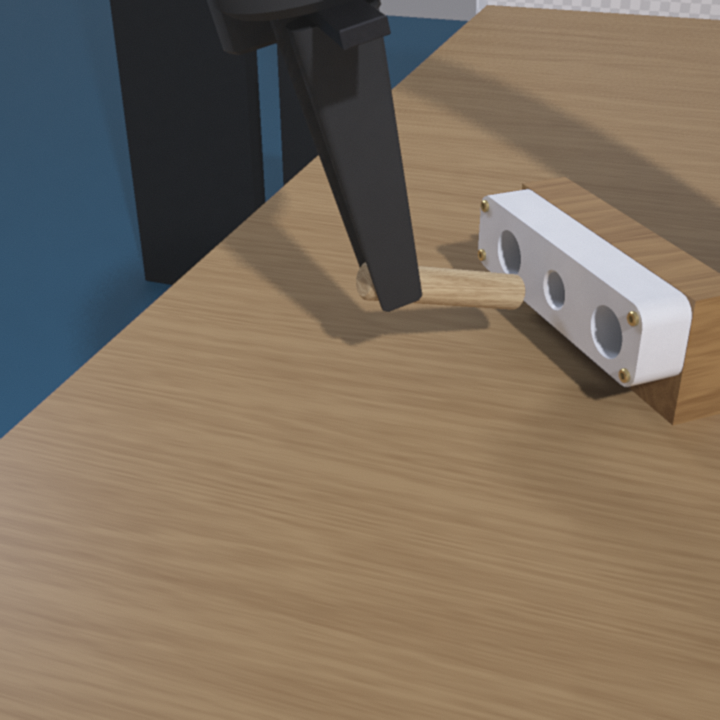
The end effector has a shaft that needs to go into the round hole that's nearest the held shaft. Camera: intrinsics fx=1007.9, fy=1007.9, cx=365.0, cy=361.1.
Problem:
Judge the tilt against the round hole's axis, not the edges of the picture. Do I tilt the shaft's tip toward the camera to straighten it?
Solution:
Yes.

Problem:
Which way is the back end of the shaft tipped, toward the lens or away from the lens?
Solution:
Toward the lens

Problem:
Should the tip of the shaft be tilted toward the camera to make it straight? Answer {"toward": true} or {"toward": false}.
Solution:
{"toward": true}

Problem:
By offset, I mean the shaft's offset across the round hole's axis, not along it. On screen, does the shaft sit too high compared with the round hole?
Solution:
Yes

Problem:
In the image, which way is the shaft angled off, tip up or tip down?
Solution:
Tip down

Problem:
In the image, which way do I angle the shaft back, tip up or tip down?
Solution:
Tip up

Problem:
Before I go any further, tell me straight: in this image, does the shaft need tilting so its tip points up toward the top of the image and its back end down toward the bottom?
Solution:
Yes

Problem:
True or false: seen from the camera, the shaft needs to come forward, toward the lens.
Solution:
True

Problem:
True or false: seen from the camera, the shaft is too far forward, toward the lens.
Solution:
False

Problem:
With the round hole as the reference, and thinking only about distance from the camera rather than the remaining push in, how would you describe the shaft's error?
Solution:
Further from the camera than the target
